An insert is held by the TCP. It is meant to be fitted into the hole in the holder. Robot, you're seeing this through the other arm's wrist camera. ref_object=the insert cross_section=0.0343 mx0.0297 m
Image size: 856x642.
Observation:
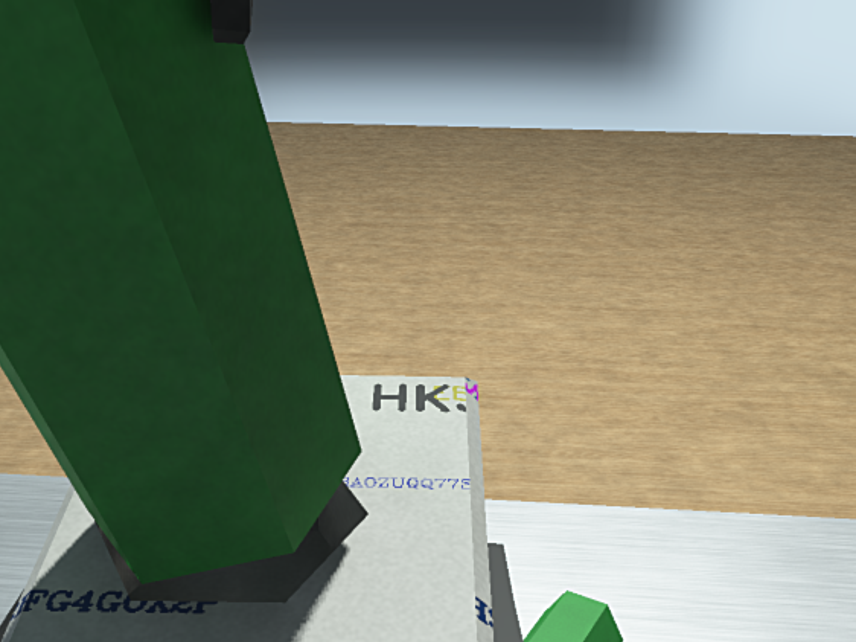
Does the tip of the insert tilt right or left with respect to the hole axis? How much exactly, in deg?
Right, 11°
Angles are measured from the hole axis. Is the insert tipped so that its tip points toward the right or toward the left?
Its tip points toward the right.
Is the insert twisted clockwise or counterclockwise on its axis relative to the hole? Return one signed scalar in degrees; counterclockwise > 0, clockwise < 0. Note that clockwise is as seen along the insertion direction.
+7
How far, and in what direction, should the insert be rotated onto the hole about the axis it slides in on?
7 degrees clockwise
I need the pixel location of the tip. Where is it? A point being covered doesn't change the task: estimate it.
[223, 480]
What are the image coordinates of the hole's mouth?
[229, 511]
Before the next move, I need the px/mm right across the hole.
8.2
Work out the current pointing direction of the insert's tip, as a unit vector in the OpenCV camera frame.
[0.17, 0.69, 0.70]
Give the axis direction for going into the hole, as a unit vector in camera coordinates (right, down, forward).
[-0.02, 0.72, 0.69]
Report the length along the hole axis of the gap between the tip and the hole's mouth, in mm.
5.2 mm
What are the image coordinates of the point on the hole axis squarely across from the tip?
[223, 480]
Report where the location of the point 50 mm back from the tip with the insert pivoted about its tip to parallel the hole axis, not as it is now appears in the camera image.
[140, 16]
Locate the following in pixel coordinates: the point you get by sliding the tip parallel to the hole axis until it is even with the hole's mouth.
[229, 512]
